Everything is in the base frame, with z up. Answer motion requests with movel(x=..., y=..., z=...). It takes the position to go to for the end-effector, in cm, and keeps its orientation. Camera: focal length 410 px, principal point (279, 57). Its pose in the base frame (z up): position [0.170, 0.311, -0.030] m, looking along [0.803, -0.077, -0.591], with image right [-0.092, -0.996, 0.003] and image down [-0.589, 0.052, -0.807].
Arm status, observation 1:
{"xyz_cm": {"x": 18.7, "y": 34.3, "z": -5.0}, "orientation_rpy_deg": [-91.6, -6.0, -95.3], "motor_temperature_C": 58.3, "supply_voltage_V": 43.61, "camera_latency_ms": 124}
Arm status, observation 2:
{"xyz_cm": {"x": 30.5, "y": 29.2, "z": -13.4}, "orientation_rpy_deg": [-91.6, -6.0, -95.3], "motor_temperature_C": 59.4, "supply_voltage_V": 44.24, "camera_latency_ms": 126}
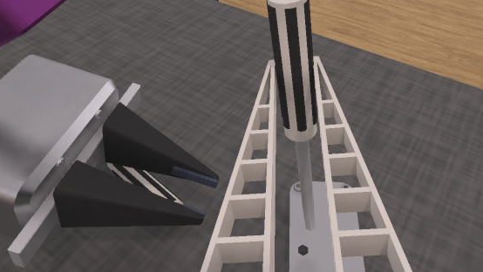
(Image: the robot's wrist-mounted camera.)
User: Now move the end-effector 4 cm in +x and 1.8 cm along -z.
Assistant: movel(x=34.5, y=29.2, z=-15.2)

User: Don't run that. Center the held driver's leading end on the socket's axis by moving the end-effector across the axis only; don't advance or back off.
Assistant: movel(x=30.5, y=29.5, z=-13.4)
